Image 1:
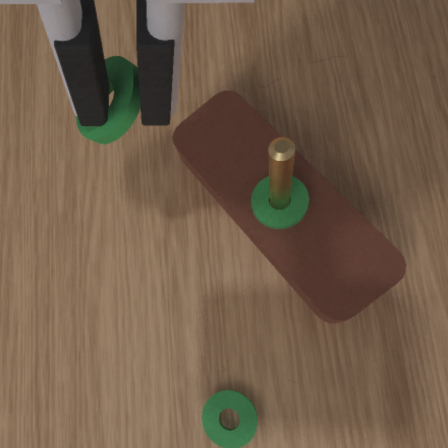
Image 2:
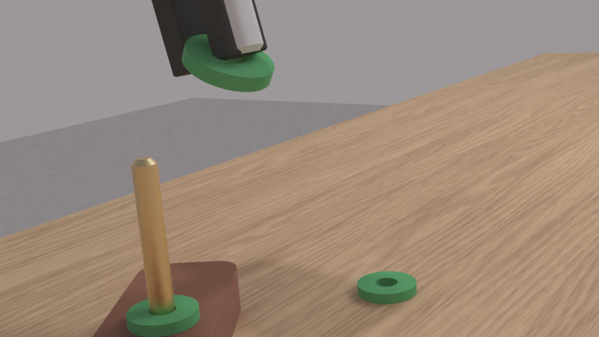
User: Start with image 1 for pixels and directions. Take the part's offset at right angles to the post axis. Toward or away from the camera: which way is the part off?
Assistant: Away from the camera
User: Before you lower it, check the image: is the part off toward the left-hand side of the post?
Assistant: Yes
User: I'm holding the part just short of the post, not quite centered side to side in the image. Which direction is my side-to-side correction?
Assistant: Rightward.
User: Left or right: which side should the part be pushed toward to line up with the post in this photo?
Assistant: right
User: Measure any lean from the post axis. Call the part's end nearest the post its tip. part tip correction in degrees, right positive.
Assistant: -26
